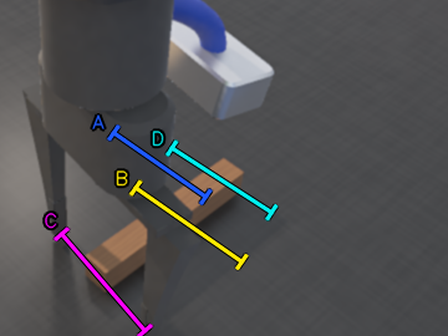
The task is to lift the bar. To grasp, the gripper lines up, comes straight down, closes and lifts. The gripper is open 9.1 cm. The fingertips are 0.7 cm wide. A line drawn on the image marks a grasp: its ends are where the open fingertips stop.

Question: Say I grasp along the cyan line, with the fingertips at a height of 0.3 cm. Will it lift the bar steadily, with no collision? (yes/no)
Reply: yes
